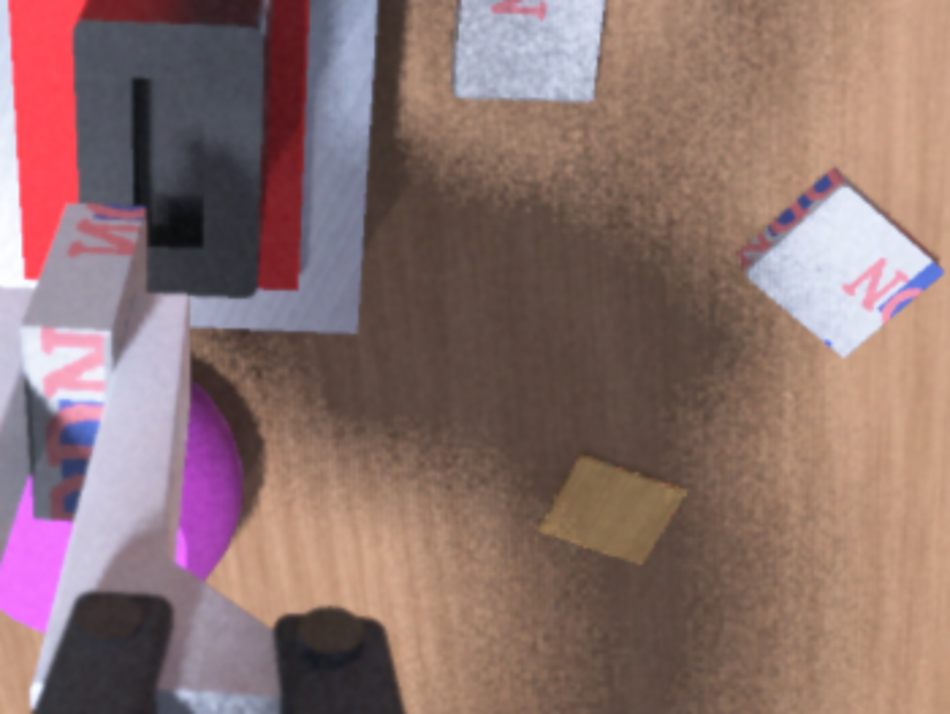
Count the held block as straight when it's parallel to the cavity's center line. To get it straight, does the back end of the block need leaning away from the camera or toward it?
Toward the camera
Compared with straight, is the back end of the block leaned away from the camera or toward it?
Away from the camera
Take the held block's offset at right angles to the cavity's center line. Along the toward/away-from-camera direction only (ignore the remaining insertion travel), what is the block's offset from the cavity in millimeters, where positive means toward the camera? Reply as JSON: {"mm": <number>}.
{"mm": -2.1}
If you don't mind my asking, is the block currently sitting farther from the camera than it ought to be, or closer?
farther
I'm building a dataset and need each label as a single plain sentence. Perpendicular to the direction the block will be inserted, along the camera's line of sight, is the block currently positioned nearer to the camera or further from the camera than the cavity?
It is positioned further from the camera.
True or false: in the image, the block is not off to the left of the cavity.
False
